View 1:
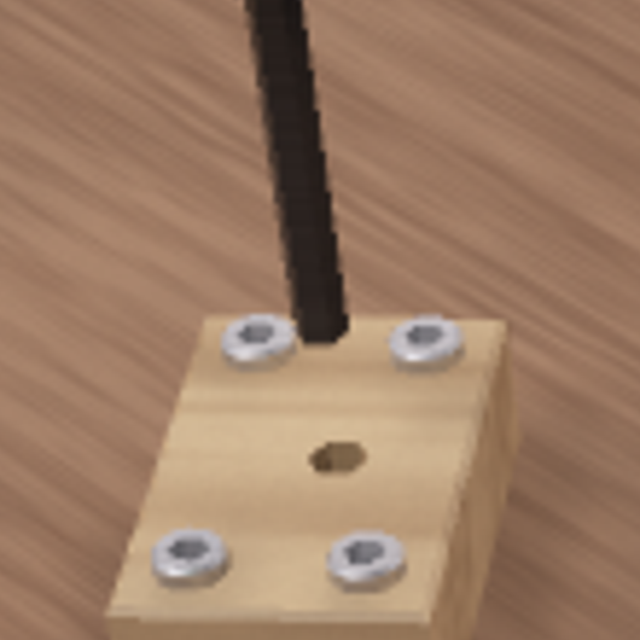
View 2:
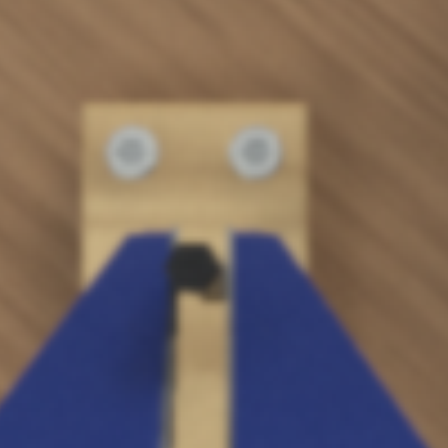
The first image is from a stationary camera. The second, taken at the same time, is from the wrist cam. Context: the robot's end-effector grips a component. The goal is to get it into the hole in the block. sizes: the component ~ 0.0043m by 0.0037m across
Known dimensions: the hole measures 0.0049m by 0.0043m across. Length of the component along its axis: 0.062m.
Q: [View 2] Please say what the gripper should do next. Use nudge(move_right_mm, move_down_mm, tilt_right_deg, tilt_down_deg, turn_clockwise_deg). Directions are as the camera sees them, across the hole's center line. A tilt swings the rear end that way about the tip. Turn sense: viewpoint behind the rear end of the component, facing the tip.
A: nudge(0.0, 0.3, 0, 0, 0)
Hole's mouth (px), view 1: x=338, y=458
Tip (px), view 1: x=322, y=334
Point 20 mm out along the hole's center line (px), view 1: x=308, y=239
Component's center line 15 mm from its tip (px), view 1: x=297, y=165
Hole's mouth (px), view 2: x=213, y=281
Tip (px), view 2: x=211, y=278
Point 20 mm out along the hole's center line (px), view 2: x=210, y=279
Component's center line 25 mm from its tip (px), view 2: x=205, y=274
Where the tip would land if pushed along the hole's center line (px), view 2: x=213, y=279
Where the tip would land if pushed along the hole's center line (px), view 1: x=339, y=456
